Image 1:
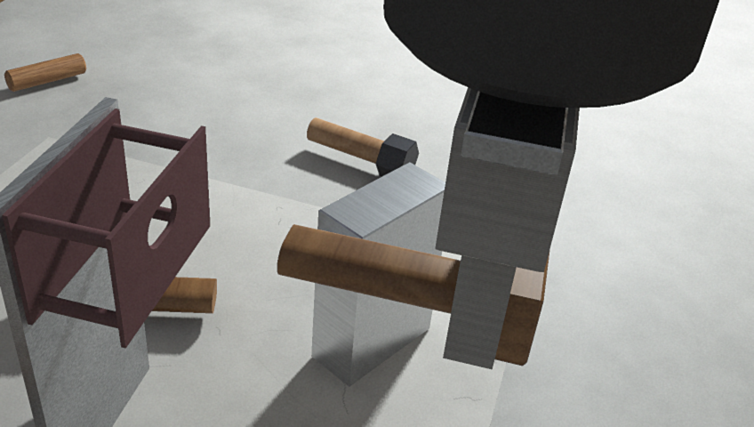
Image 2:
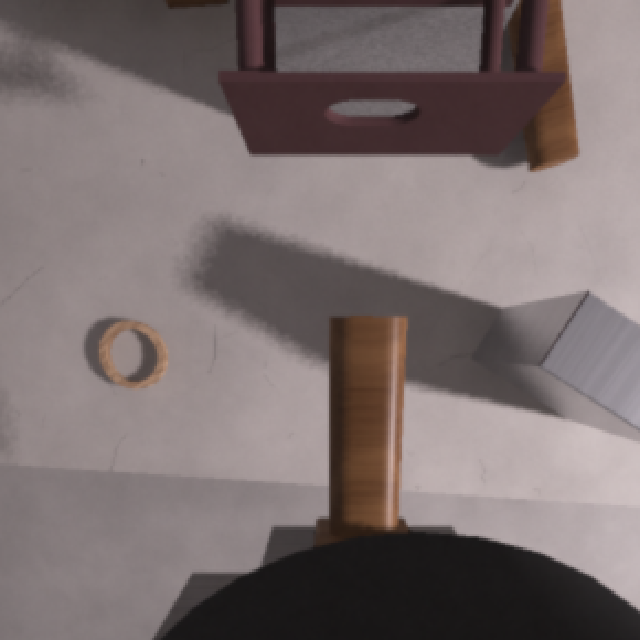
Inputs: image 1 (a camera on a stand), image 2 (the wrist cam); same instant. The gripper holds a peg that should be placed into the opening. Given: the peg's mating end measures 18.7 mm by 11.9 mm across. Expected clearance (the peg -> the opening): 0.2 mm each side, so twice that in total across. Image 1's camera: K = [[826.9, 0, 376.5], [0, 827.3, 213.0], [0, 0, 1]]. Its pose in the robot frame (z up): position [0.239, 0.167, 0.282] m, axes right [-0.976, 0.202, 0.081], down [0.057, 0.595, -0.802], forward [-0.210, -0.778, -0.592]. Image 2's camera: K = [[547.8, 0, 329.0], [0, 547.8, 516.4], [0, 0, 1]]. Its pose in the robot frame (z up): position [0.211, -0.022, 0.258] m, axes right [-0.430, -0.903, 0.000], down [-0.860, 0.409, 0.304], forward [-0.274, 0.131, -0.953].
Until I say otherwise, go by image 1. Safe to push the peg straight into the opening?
Yes. It's lined up and straight, so slide it straight in.
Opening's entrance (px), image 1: [162, 221]
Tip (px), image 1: [286, 249]
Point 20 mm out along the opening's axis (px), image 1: [221, 234]
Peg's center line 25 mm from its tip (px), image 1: [364, 266]
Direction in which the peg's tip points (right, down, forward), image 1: [-0.97, -0.21, 0.15]
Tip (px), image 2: [368, 317]
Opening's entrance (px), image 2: [372, 113]
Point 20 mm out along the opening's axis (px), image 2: [370, 217]
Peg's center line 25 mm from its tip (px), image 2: [365, 421]
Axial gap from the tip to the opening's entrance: 41.5 mm
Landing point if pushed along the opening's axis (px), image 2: [372, 113]
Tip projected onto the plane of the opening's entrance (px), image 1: [162, 221]
